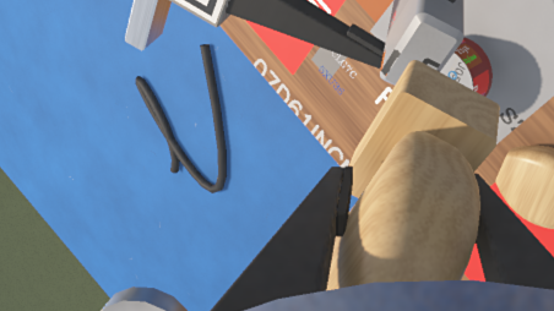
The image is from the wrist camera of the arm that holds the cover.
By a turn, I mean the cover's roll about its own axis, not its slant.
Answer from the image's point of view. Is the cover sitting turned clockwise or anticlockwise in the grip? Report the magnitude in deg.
Clockwise, 23 degrees

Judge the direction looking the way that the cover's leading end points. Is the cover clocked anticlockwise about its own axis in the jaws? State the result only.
No
